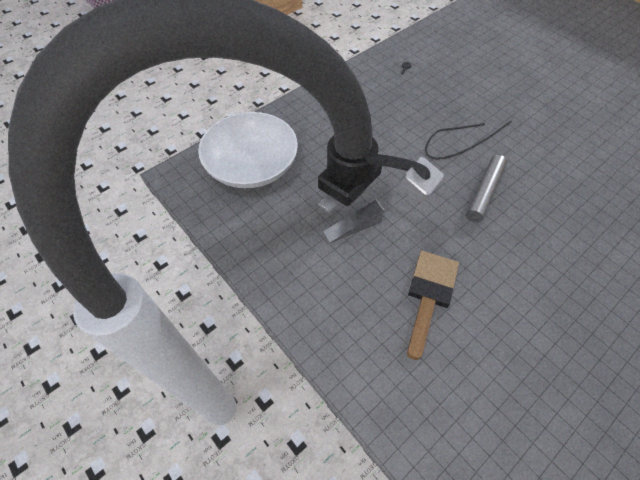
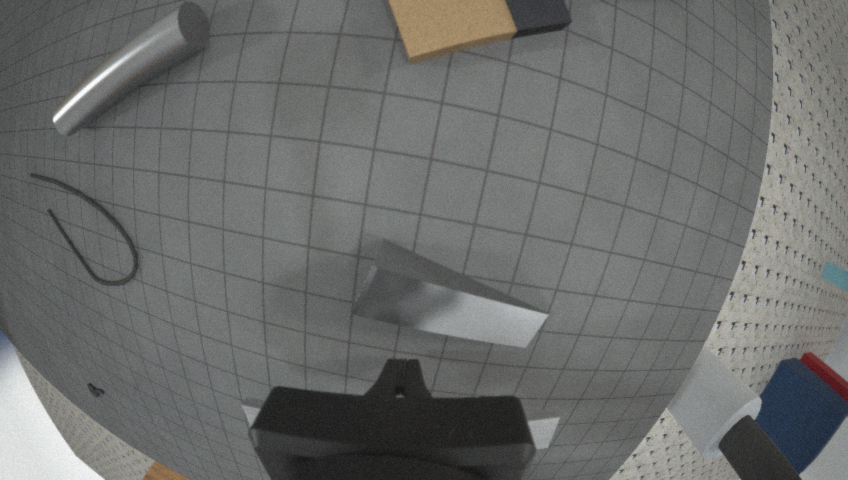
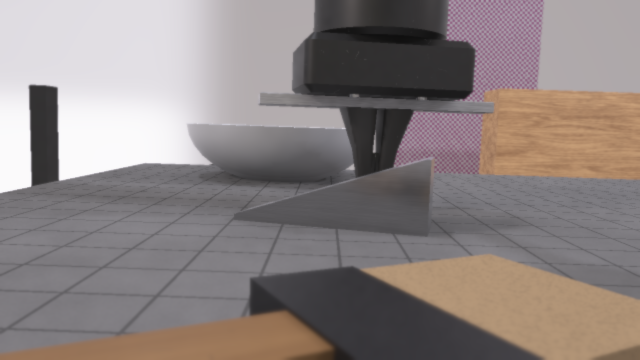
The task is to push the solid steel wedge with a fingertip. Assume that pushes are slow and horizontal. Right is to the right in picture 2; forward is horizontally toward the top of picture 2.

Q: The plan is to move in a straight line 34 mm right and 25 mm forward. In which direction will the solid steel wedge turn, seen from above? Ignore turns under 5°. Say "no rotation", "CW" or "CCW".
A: CCW

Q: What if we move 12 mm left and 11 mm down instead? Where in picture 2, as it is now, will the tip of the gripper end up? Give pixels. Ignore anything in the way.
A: (381, 349)
